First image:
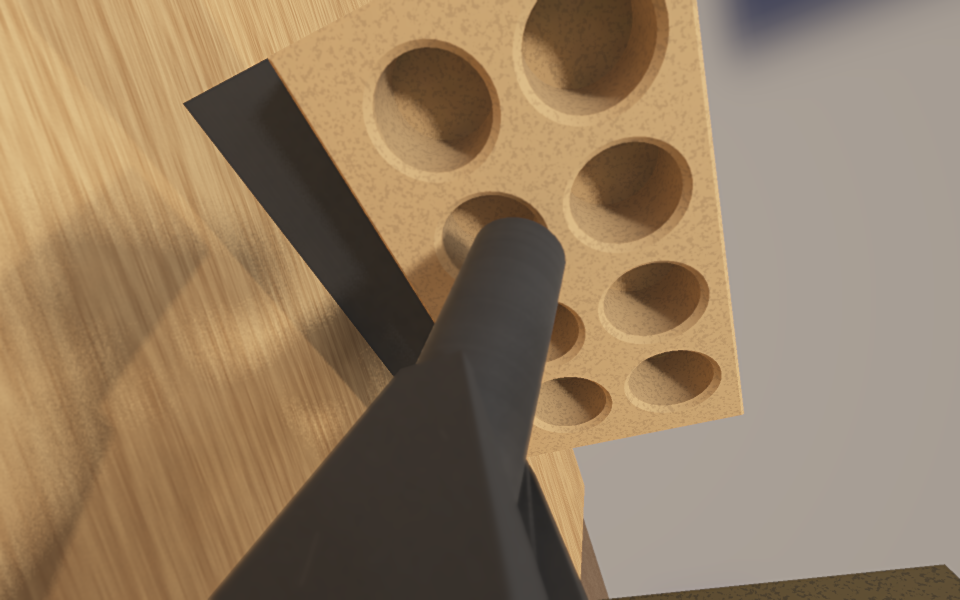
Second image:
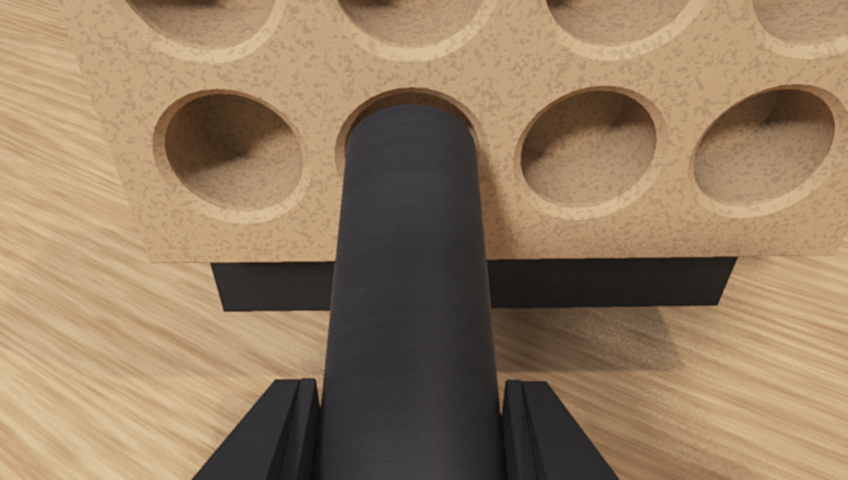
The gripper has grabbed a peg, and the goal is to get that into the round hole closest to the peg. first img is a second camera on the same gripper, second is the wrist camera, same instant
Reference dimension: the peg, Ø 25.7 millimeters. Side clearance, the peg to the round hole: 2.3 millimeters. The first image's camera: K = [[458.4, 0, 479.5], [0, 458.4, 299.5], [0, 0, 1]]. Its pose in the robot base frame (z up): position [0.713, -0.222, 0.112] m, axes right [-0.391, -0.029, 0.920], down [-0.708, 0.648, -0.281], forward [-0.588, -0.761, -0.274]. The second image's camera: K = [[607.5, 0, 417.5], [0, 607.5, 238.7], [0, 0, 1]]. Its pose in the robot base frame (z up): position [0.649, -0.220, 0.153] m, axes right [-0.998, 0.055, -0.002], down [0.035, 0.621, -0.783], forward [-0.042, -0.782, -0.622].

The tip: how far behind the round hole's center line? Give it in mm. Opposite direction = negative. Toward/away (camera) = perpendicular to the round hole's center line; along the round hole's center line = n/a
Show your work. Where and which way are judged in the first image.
The first image: tip at (517, 258), round hole at (491, 245)
The second image: tip at (411, 155), round hole at (412, 159)
Let g be the gap along the axis, d the offset away from the first image's camera, and s the offset to the right in the first image
s ≈ 7.4 mm
In the first image it looks 3.2 mm out along the axis: 0.52 g + 0.85 d - 0.04 s = 3.2
In the second image it looks -0.1 mm across the axis (right is positive): 0.93 d + 0.37 s = -0.1
Solving: g = 11.7 mm, d = -3.1 mm
So: -3.1
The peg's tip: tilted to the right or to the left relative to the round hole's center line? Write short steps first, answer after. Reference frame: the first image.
Tip at (517, 258)
30 mm back along its center line: (491, 337)
If it were straight, that would be at (520, 333)
The difference has a component of 29.1 px to the left
At about 4.52 px/mm, that's 29.1 / 4.52 = 6.4 mm
Its tail end leans asin(6.4 / 30) = 12° that way, so its tip points to the right
So: right
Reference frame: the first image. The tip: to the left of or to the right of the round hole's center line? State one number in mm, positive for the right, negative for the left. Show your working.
Tip at (517, 258), round hole at (491, 245)
Gap along the axis ≈ 11.8 mm
Pushed straight in, it lands at (517, 236)
Its miss has a component of 25.2 px to the right
Scale that way ≈ 3.41 px/mm
Offset = 25.2 / 3.41 = 7.4 mm
So: +7.4
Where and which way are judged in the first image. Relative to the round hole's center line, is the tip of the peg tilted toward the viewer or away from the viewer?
toward
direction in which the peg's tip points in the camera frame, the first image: [0.26, -0.66, 0.71]
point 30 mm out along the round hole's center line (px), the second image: (413, 244)
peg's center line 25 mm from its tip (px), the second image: (411, 256)
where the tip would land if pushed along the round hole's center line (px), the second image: (410, 127)
